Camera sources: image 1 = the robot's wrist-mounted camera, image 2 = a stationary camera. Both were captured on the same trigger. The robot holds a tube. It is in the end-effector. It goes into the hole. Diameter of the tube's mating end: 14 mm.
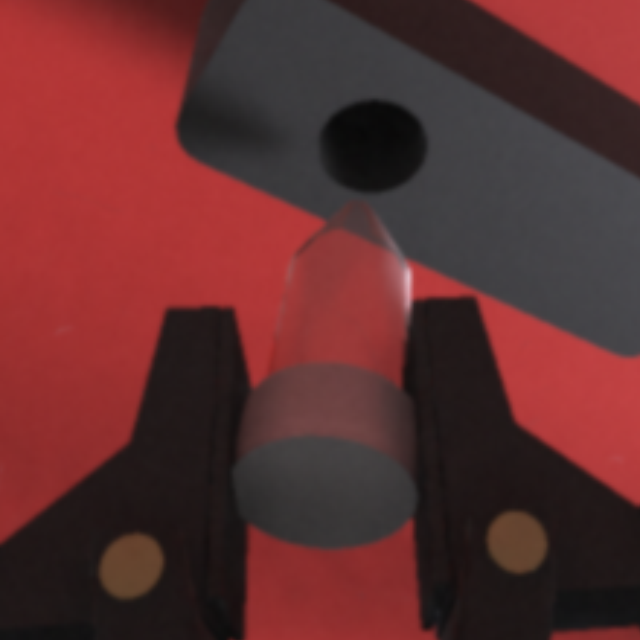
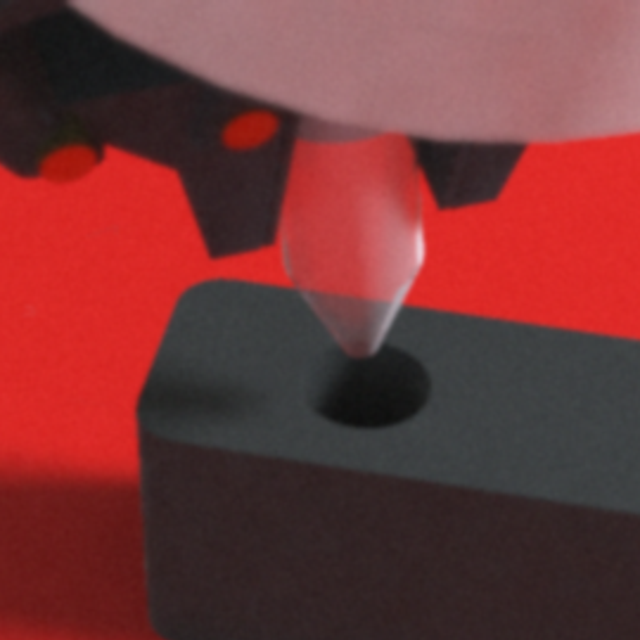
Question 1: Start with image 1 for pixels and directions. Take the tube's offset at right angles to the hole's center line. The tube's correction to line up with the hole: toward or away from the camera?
Toward

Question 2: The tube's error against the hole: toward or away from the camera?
Away

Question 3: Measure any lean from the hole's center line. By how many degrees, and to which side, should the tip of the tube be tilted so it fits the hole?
7° to the left

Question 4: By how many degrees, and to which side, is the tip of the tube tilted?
7° to the right

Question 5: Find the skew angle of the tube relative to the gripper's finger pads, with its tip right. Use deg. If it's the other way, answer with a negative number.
+7

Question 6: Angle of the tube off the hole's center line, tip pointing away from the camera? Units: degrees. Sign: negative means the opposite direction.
-1

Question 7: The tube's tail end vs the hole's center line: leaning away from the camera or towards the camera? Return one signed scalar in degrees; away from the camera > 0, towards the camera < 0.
+1
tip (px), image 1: [357, 211]
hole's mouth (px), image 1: [372, 148]
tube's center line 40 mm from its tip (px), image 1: [324, 483]
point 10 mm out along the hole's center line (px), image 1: [377, 191]
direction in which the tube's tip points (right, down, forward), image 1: [0.03, -0.60, 0.80]
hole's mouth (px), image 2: [365, 384]
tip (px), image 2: [360, 345]
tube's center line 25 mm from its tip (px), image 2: [344, 155]
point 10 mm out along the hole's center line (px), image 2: [369, 313]
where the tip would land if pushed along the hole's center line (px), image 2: [357, 409]
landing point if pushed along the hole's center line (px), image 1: [355, 171]
